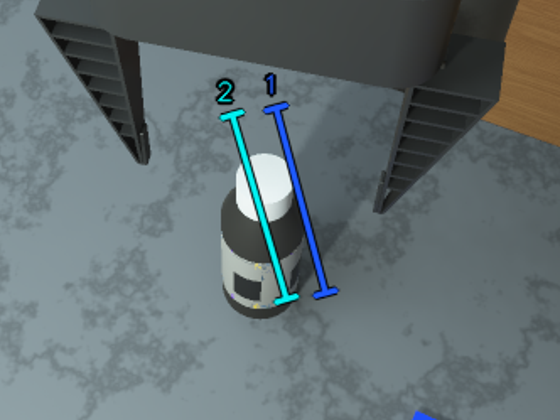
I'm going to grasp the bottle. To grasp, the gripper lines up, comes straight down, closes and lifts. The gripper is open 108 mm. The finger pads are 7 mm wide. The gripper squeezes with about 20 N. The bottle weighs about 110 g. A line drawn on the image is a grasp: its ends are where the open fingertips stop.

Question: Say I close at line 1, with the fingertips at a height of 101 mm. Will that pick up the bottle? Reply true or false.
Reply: false
